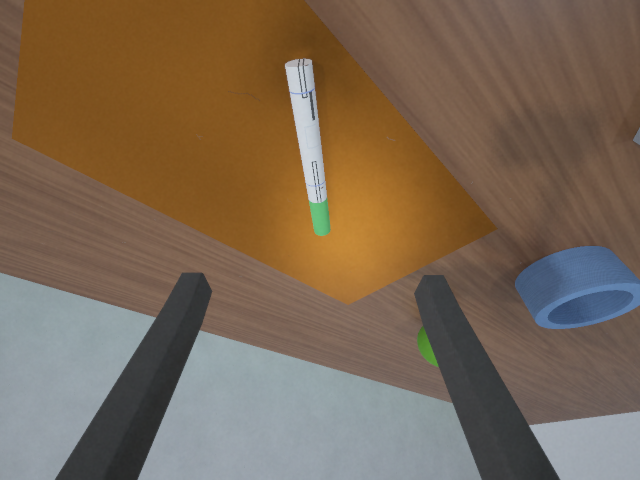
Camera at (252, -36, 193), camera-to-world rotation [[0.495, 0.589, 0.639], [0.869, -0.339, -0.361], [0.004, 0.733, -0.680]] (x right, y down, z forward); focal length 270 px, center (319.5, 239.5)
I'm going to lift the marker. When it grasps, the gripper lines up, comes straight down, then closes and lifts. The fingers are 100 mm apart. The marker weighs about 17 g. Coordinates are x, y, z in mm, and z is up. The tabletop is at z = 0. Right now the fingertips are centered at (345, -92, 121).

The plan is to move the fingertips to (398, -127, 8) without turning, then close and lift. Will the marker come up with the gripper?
Yes.

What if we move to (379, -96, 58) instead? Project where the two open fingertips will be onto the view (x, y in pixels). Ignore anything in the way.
(264, 233) and (403, 235)

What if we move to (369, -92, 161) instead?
(224, 389) and (456, 390)
